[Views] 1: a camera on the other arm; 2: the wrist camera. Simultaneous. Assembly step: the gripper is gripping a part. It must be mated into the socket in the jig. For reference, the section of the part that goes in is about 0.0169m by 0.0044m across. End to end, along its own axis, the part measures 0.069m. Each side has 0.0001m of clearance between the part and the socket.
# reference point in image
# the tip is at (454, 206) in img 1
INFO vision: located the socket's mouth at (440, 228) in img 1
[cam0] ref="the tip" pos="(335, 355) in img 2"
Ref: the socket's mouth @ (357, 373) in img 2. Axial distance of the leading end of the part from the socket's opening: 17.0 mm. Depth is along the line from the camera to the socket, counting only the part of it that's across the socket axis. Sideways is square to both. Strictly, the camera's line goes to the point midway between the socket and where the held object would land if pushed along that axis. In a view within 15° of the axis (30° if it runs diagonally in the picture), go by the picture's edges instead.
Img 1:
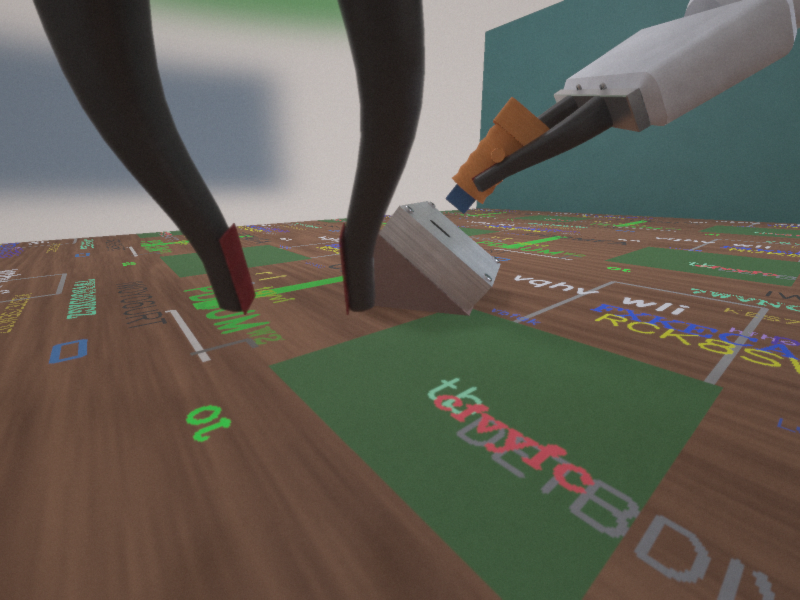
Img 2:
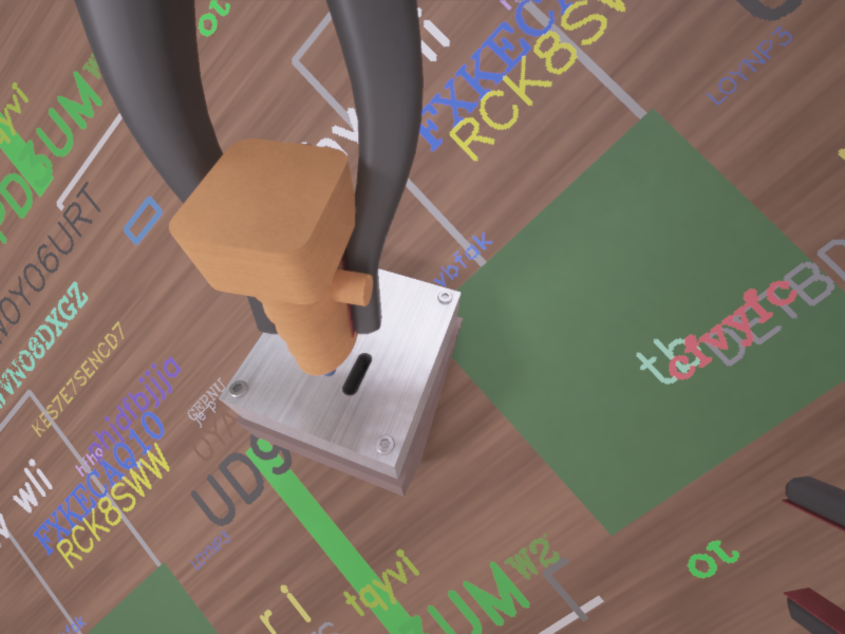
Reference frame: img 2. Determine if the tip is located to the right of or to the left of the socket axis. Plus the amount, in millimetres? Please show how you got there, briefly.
Tip at (335, 355), socket at (357, 373)
Gap along the axis ≈ 17.0 mm
Pushed straight in, it lands at (343, 375)
Its miss has a component of 13.5 px to the left
Scale that way ≈ 2.68 px/mm
Offset = 13.5 / 2.68 = 5.0 mm
So: Left, 5.0 mm

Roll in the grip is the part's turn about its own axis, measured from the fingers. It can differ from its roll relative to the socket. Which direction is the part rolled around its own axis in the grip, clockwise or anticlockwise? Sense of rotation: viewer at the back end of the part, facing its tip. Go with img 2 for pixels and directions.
Clockwise

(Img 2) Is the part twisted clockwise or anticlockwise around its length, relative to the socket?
Anticlockwise

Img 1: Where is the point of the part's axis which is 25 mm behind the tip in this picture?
(479, 175)

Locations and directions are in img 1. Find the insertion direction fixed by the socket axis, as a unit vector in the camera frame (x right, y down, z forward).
[-0.58, 0.69, 0.43]

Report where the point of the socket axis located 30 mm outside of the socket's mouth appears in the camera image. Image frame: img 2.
(343, 334)

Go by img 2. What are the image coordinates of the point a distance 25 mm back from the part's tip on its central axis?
(318, 315)

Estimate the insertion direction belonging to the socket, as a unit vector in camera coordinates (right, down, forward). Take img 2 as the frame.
[0.00, 0.54, 0.84]

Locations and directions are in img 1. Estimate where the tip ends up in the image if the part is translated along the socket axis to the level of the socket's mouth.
(439, 225)

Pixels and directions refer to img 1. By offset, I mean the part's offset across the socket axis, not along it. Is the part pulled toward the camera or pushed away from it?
pushed

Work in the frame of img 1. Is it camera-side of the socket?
No.
